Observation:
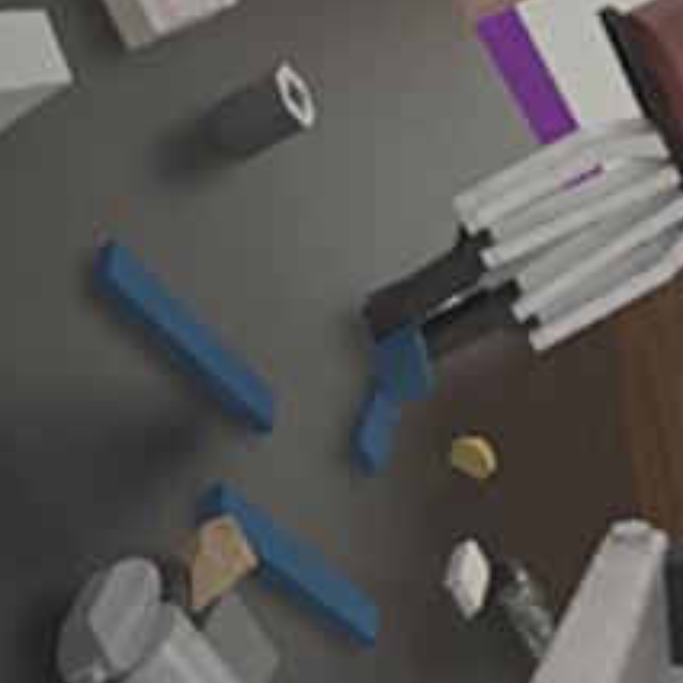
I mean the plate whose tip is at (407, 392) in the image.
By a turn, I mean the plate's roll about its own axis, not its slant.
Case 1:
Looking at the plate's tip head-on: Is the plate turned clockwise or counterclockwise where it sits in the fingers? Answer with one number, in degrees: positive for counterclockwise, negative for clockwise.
-5
